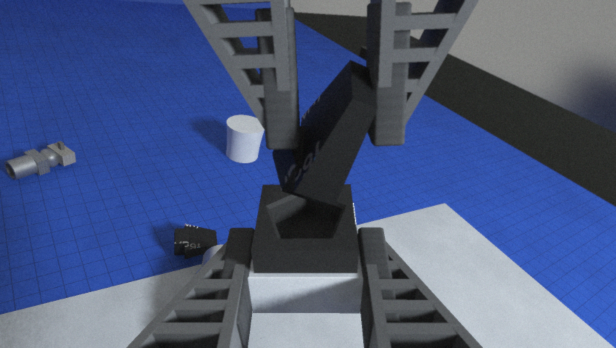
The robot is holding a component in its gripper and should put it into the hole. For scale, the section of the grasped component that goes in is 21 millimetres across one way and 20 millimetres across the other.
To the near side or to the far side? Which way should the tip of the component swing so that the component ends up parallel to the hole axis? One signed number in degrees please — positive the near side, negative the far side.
11

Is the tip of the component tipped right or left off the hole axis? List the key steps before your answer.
Tip at (305, 175)
30 mm back along its center line: (357, 91)
If it were straight, that would be at (303, 70)
The difference has a component of 53.7 px right
At about 4.34 px/mm, that's 53.7 / 4.34 = 12.4 mm
Its back end leans asin(12.4 / 30) = 24° that way, so its tip points left
So: left

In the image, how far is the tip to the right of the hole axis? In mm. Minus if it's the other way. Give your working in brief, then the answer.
Tip at (305, 175), hole at (305, 214)
Gap along the axis ≈ 11.7 mm
Pushed straight in, it lands at (305, 208)
Its miss has a component of 0.2 px right
Scale that way ≈ 3.46 px/mm
Offset = 0.2 / 3.46 = 0.1 mm
So: 0.1

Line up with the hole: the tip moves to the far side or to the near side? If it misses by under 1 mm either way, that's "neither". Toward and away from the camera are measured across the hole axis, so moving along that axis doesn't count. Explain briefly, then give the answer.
Tip at (305, 175), hole at (305, 214)
Gap along the axis ≈ 11.7 mm
Pushed straight in, it lands at (305, 208)
Its miss has a component of 5.4 px to the far side
Scale that way ≈ 2.22 px/mm
Offset = 5.4 / 2.22 = 2.4 mm
So: near side
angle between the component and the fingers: 34 degrees
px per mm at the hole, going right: 3.5
